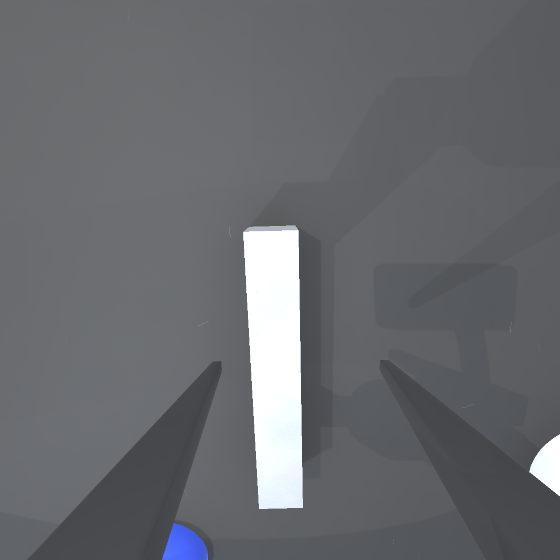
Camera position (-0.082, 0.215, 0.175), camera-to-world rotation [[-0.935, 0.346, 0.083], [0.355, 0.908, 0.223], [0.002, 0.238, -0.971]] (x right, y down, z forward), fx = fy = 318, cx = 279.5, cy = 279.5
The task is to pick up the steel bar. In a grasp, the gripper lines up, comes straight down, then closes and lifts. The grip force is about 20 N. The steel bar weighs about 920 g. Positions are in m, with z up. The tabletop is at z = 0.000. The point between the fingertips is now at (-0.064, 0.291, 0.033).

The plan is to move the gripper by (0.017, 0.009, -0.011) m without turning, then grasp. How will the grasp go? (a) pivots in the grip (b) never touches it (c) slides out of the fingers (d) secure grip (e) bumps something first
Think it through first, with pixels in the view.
Open fingertips: (202, 380) and (347, 379)
Their height above the table: 0.022 m
Way in: clear.
The fingers overlap it by 0.009 m from their tips.
Width at the pads: 0.024 m
Once gripped, the pads press on it head-on.
Weight: about 920 g
Center of mass: (276, 370), 0.002 m horizontally from the middle of where it's gripped
The pads can hold that.
Answer: d
